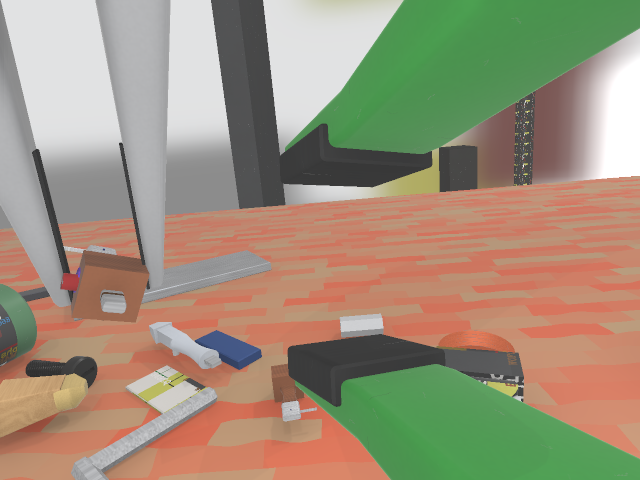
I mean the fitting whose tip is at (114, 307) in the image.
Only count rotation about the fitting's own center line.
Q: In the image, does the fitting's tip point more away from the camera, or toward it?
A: Toward
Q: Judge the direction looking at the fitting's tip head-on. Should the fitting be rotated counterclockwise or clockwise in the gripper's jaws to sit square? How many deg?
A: Counterclockwise, 24°
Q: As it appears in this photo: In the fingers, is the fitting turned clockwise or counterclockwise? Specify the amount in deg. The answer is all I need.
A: Clockwise, 24°
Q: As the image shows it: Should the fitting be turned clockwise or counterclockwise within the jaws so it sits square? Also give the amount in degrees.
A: Counterclockwise, 24°
